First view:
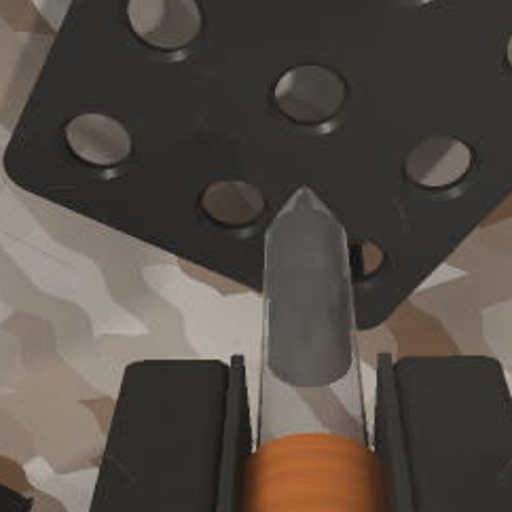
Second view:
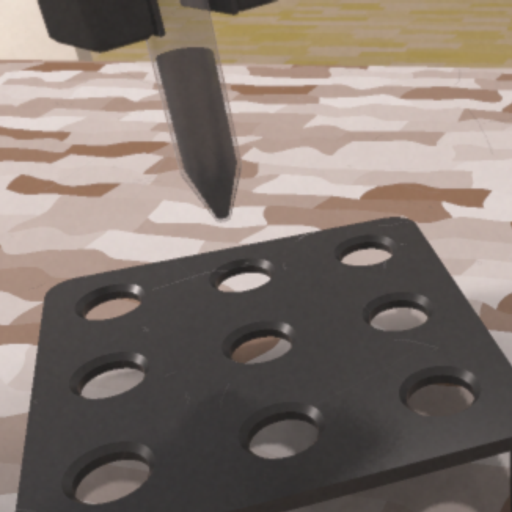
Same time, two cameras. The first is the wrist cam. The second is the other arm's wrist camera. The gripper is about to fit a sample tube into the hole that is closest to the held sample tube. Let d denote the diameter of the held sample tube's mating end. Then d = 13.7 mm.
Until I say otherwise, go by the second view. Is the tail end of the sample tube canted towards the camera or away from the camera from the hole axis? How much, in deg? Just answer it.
0 degrees
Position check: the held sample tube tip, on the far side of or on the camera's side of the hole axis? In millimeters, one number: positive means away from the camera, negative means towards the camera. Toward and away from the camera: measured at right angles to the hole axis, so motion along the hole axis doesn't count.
-0.9
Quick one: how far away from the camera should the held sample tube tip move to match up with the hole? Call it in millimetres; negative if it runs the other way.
0.9
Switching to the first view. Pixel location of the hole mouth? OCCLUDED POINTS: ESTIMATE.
[310, 100]
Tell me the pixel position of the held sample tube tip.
[304, 195]
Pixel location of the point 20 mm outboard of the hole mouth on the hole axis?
[312, 148]
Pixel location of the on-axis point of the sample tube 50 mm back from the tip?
[312, 449]
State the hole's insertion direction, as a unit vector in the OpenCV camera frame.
[0.02, -0.53, 0.85]
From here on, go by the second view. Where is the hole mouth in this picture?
[259, 341]
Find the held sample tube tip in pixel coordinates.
[223, 219]
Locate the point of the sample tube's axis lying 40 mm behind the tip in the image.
[181, 39]
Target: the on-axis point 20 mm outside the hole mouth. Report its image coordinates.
[243, 274]
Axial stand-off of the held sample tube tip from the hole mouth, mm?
35.5 mm
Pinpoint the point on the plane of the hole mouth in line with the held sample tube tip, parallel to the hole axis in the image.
[253, 344]
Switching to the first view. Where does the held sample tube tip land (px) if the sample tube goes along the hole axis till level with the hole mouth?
[302, 100]
